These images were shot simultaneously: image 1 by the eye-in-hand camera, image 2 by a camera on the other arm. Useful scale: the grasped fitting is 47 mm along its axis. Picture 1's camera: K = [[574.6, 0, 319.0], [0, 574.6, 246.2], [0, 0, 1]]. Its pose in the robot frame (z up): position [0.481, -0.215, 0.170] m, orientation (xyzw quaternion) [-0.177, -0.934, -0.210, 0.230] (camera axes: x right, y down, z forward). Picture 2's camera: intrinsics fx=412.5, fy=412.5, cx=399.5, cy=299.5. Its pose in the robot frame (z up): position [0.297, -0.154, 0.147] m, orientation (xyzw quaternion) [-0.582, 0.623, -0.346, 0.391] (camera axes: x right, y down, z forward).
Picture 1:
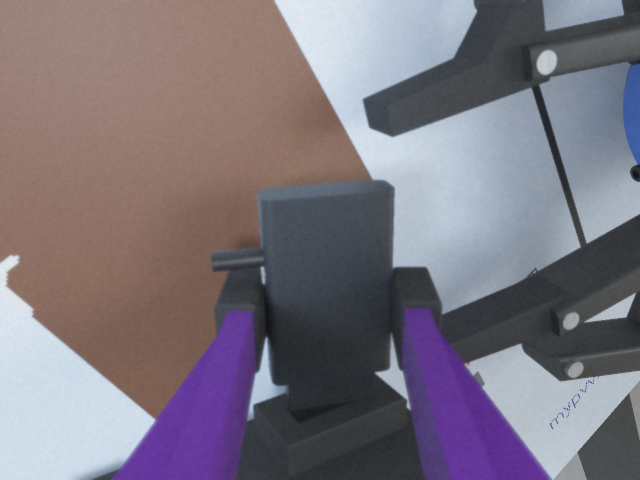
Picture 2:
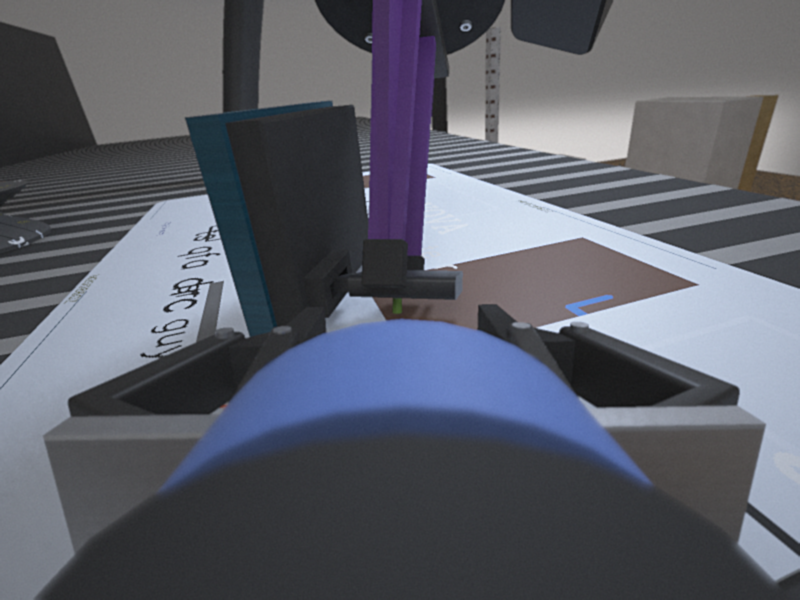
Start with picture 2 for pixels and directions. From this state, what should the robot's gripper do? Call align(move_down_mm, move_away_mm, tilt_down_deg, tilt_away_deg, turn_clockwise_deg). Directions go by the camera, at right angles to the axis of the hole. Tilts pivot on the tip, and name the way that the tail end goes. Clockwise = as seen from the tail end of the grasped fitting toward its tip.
align(0.0, 0.0, 0, 0, -18)
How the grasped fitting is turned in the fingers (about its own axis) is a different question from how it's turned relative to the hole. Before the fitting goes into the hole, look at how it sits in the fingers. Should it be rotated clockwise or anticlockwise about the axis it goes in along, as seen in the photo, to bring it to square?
It should be rotated clockwise.
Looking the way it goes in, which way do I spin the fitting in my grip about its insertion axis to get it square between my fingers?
Clockwise
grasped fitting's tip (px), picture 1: (330, 396)
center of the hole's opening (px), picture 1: (330, 400)
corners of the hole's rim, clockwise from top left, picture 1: (285, 408), (358, 380), (373, 393), (298, 423)
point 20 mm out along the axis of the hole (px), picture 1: (328, 320)
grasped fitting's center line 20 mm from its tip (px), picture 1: (328, 315)
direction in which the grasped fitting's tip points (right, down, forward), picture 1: [0.02, 0.93, 0.37]
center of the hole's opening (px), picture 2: (339, 282)
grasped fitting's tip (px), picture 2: (342, 282)
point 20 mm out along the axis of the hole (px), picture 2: (387, 283)
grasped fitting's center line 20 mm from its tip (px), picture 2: (390, 283)
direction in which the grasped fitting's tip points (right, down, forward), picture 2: [-0.97, -0.03, 0.24]
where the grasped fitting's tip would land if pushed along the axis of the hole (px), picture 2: (339, 282)
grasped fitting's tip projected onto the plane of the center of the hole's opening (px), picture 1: (330, 400)
